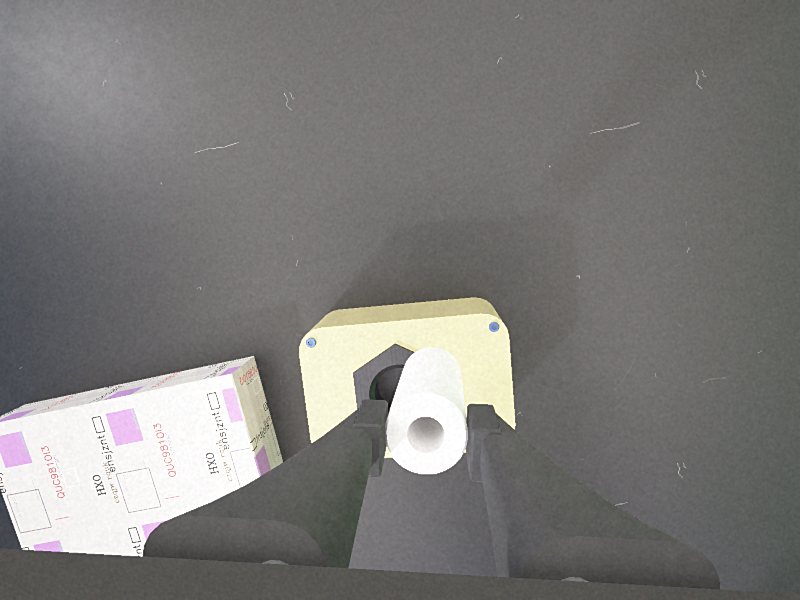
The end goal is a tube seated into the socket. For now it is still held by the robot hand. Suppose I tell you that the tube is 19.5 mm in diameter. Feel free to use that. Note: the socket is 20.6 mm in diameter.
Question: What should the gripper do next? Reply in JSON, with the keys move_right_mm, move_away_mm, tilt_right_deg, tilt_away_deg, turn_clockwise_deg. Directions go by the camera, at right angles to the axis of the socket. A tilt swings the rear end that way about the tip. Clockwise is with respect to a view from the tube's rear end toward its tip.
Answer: {"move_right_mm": -10.7, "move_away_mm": 17.6, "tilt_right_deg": 2, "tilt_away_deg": 3, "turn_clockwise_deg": 0}
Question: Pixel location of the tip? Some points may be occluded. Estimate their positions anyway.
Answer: [431, 375]
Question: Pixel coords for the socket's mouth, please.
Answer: [400, 394]
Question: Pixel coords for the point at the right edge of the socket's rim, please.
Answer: [426, 397]
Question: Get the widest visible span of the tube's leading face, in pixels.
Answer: 58 px
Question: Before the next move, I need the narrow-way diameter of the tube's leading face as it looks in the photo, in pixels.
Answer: 56 px
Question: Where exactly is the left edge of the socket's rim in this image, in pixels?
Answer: [374, 391]
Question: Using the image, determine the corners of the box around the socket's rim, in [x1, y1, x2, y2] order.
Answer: [374, 369, 426, 419]
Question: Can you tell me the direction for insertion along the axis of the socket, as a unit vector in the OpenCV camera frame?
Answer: [0.06, -0.16, 0.99]
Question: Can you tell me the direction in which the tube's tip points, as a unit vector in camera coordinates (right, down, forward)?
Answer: [0.08, -0.10, 0.99]
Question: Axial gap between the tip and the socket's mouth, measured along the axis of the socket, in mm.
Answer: 27 mm
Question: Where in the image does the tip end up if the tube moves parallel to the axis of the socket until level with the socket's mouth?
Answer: [432, 354]
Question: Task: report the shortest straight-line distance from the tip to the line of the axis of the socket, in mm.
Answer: 21 mm
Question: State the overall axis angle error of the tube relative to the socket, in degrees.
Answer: 3.6°
